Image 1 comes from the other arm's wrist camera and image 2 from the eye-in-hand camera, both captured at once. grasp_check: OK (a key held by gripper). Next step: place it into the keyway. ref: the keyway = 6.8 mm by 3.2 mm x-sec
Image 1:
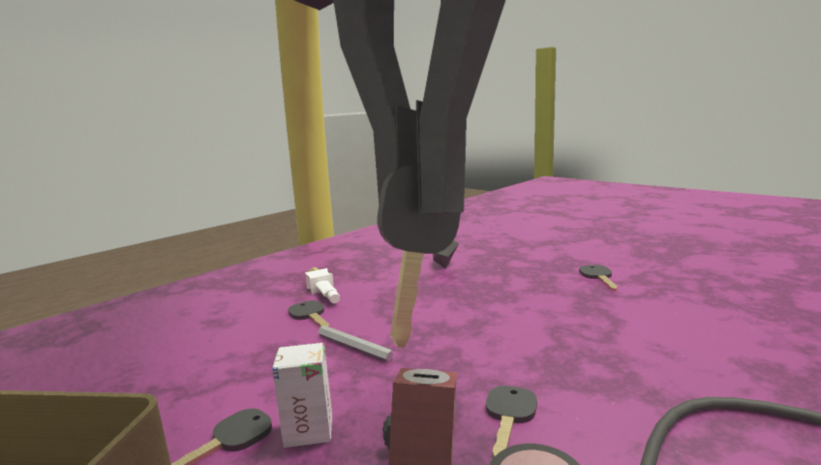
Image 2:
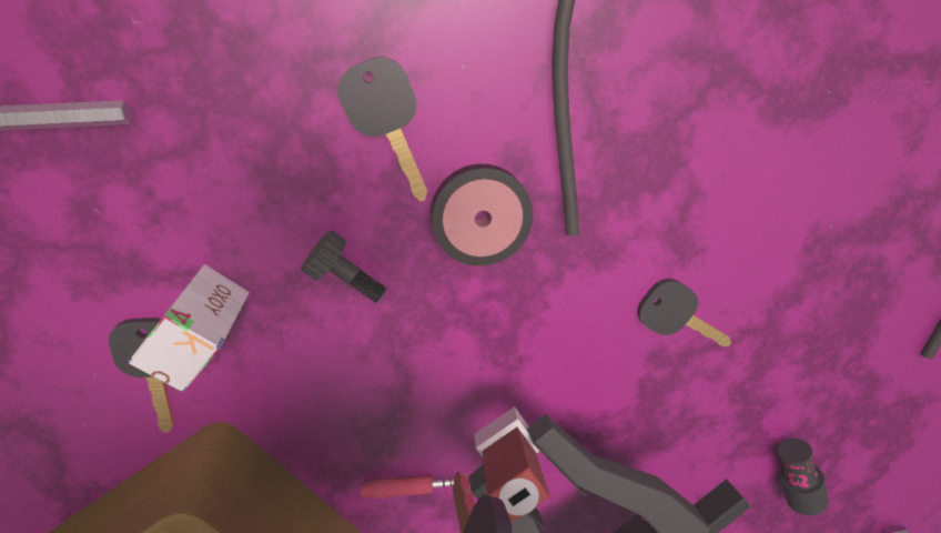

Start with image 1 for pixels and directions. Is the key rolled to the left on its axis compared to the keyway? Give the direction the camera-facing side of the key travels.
no

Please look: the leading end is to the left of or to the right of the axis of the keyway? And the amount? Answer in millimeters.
left, 7.8 mm

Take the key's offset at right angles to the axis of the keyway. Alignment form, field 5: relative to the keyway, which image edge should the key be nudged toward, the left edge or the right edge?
Right edge

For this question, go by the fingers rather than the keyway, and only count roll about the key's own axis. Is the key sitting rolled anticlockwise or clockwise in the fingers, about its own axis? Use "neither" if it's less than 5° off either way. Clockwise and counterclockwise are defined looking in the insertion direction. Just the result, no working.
clockwise

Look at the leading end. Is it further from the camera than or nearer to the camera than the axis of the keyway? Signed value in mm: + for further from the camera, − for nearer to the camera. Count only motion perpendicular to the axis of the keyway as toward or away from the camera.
19.0

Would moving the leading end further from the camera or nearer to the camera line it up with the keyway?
nearer
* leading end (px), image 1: (399, 346)
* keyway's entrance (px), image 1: (426, 376)
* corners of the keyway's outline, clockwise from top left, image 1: (414, 373), (439, 375), (438, 379), (412, 377)
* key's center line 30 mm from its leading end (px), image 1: (415, 247)
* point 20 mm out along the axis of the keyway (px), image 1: (429, 299)
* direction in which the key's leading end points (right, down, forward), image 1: [-0.15, 0.99, 0.02]
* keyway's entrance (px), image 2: (519, 497)
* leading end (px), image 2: (459, 476)
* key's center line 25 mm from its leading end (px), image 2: (469, 521)
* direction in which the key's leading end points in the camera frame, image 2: [-0.15, -0.08, 0.98]
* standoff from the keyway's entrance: 2.7 mm
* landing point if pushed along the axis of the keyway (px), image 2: (459, 471)
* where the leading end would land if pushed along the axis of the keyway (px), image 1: (399, 355)
